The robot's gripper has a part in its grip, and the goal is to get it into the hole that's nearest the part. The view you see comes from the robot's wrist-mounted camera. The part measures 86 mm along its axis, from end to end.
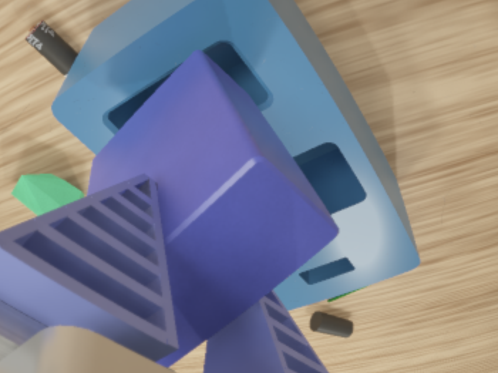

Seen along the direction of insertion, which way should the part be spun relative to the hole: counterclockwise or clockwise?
It should be spun clockwise.
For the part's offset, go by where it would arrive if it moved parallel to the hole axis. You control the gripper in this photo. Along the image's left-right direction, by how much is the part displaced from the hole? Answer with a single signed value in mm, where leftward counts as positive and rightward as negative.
+4.5 mm
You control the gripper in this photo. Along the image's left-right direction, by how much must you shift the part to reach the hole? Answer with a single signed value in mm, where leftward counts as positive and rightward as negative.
-4.5 mm
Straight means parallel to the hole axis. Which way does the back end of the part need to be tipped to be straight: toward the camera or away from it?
The back end needs to be tipped away from the camera.
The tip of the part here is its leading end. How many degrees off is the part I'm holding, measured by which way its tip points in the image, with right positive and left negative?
-9°
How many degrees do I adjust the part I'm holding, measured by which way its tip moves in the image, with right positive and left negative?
9°
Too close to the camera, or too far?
Too close.
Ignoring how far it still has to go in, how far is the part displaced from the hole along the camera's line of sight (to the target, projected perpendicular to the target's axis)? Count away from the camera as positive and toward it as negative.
-1.5 mm
